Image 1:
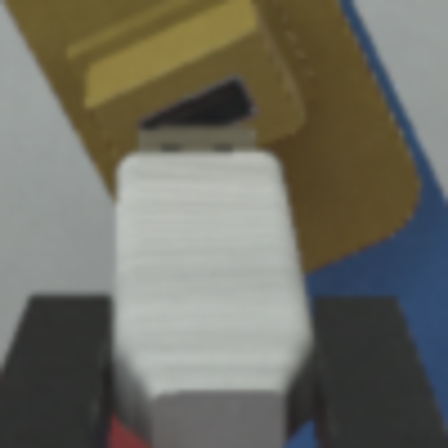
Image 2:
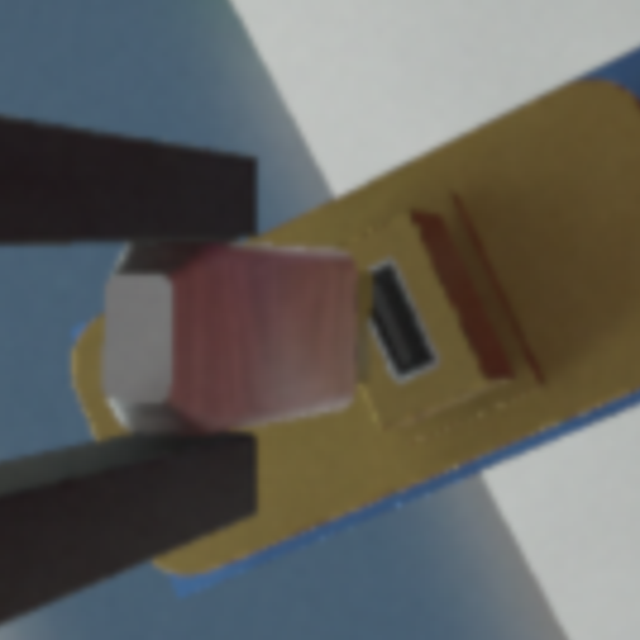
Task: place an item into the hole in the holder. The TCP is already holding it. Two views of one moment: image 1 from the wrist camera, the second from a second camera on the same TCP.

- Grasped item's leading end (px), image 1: x=195, y=147
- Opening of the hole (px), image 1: x=197, y=117
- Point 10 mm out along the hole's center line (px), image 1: x=200, y=152
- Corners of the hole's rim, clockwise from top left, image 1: x=138, y=122, x=237, y=77, x=255, y=112, x=157, y=158
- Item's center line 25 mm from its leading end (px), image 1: x=204, y=254
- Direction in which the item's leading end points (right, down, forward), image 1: [-0.04, -0.34, 0.94]
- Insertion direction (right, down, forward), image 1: [-0.04, -0.34, 0.94]
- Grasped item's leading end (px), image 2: x=351, y=326
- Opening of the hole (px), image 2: x=394, y=320
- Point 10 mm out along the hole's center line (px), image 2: x=367, y=321
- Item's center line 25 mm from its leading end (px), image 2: x=266, y=331
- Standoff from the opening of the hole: 11.5 mm
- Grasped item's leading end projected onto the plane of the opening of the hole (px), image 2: x=383, y=325
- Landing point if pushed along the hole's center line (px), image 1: x=192, y=107

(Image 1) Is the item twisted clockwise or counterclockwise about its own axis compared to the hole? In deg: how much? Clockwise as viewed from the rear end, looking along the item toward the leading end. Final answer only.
26° clockwise

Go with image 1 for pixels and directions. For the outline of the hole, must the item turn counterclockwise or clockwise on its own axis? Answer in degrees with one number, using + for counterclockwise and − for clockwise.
+26

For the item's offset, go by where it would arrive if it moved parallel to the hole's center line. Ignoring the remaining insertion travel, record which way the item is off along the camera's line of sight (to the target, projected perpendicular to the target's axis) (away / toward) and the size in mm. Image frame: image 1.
Toward, 1.3 mm

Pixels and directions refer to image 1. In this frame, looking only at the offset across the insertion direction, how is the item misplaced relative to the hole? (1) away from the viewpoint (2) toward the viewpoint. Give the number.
2

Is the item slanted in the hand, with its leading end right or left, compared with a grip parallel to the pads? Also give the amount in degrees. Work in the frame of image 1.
2° left

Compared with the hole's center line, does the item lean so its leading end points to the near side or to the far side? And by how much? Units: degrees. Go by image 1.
0°

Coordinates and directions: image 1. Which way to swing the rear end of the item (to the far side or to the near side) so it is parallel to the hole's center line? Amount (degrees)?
0°

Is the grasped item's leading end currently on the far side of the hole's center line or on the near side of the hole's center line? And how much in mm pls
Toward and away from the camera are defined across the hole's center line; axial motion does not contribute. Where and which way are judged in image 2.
1.3 mm to the far side

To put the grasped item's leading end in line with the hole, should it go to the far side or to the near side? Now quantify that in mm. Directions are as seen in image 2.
1.3 mm to the near side

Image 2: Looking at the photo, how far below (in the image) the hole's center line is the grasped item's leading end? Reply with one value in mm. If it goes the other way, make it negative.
+0.5
